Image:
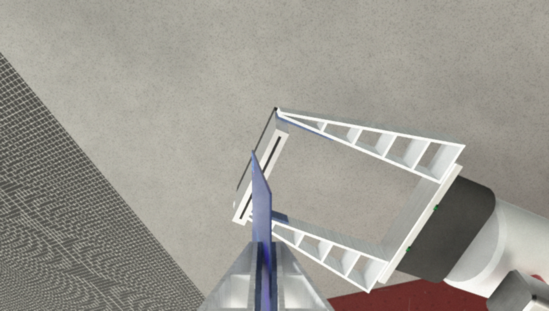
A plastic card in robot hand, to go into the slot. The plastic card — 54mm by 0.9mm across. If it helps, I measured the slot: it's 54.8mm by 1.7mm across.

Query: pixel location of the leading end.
(252, 202)
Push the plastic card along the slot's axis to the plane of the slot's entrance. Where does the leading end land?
(253, 184)
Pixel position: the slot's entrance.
(259, 179)
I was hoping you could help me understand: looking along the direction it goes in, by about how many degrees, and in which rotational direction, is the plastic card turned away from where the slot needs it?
24° counterclockwise
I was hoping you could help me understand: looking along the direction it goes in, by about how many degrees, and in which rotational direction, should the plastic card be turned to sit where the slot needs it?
24° clockwise
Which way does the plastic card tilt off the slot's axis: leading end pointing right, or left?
Left
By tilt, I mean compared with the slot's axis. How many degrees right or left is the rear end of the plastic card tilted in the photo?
5° right.
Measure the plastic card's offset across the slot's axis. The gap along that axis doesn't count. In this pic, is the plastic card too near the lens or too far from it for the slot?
Too far
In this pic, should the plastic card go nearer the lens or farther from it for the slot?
Nearer
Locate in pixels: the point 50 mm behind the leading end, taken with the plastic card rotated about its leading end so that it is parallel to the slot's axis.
(249, 261)
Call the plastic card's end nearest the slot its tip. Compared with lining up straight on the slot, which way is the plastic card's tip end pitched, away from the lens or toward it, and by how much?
Away from the lens, 12°
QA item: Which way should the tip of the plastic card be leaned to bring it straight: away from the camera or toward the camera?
The tip should be leaned 12° toward the camera.
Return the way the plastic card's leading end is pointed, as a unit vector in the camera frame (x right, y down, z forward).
[-0.11, -0.16, 0.98]
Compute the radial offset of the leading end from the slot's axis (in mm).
4.5 mm
